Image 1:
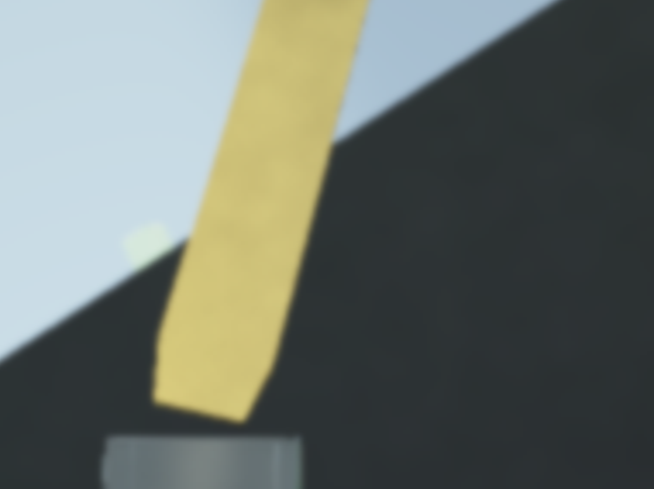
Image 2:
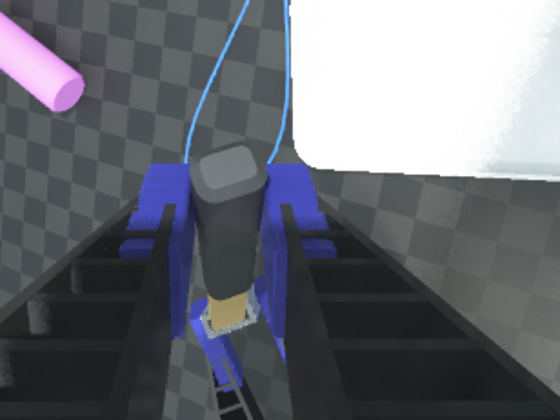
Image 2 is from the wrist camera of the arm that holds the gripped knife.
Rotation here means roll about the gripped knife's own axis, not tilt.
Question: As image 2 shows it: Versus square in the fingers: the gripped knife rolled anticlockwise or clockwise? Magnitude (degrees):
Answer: 19° anticlockwise

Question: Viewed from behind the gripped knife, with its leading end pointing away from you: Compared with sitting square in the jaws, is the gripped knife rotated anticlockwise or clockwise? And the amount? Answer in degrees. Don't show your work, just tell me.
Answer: 19° anticlockwise

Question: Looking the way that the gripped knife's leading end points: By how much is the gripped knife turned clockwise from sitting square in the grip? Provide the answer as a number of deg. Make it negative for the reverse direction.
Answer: -19

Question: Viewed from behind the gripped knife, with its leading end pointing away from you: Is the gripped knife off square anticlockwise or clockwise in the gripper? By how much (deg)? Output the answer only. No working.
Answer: 19° anticlockwise
